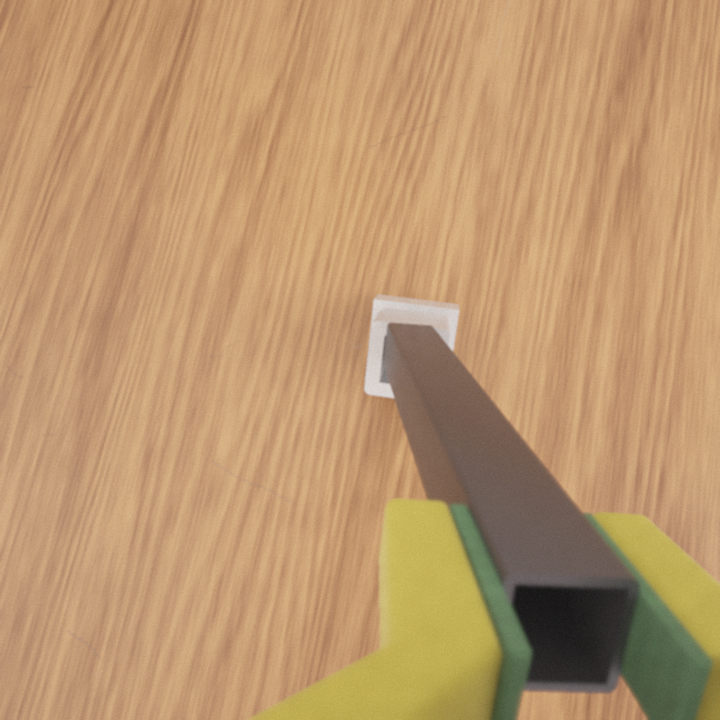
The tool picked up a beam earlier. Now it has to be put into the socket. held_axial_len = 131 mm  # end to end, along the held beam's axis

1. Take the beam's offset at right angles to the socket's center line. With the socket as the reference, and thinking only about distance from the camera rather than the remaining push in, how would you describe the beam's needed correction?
Further from the camera

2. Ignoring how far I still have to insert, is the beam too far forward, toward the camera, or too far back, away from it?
It's too far forward.

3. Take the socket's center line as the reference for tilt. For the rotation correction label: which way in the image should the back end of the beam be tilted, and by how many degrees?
Left, 11°

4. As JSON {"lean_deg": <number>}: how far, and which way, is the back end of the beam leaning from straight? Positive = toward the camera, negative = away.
{"lean_deg": 4}
